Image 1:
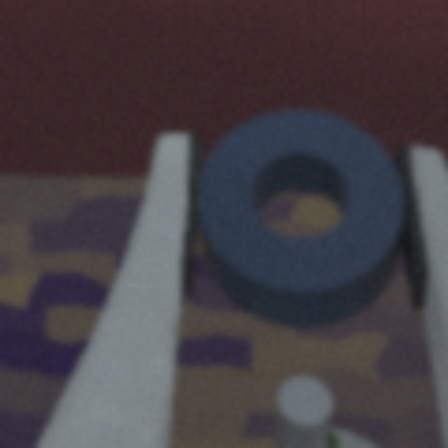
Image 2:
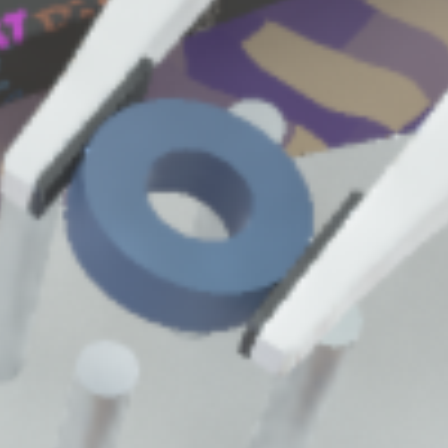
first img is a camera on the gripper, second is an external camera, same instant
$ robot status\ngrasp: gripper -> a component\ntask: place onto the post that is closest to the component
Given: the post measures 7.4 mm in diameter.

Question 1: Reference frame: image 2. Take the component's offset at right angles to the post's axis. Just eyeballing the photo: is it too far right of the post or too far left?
It's too far right.

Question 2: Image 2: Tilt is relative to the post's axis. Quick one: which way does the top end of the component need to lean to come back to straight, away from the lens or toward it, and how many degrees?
Toward the lens, 9°

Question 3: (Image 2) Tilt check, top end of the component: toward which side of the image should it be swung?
Left

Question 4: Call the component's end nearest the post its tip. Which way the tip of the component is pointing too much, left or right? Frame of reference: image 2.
It points too much to the left.

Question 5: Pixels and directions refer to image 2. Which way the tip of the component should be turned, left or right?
It should be turned to the right.
